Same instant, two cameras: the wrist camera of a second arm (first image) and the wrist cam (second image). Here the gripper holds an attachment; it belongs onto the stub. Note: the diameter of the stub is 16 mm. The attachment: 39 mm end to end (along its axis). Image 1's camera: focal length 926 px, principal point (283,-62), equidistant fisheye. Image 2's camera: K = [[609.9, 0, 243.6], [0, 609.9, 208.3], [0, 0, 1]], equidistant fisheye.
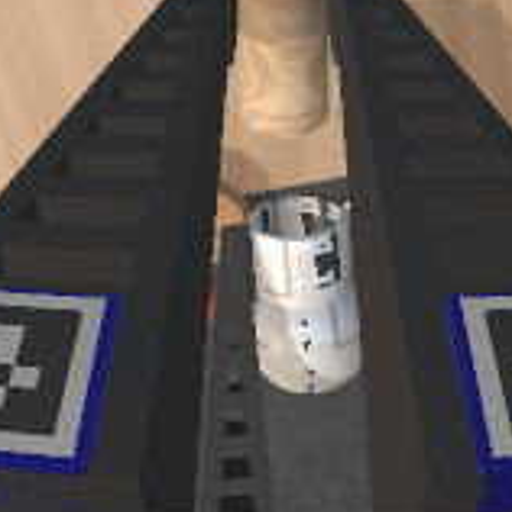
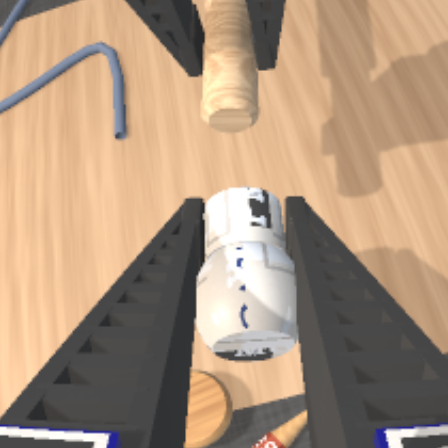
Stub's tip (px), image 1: (285,123)
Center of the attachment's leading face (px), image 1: (298,215)
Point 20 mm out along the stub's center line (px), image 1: (286,212)
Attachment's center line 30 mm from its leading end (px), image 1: (309,334)
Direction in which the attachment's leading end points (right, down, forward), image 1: [-0.09, -0.98, -0.18]
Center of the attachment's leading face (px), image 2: (242,209)
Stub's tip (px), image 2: (230,120)
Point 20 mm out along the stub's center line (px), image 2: (230,183)
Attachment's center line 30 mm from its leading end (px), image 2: (250,312)
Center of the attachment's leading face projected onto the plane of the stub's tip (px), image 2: (241,132)
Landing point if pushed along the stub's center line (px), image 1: (297,108)
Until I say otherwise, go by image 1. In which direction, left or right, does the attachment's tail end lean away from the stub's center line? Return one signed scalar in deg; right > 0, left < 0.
4
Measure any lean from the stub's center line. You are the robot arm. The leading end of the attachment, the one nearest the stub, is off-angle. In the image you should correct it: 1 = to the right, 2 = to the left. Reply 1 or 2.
1
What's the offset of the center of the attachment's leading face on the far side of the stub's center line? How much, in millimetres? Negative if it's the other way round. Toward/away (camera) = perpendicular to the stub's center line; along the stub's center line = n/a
6
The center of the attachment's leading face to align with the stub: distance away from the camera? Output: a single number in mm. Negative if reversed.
-6
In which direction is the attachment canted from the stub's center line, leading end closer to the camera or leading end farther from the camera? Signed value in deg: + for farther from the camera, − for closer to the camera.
7
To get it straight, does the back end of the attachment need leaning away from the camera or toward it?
Away from the camera
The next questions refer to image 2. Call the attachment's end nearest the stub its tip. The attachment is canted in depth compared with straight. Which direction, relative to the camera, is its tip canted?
Away from the camera
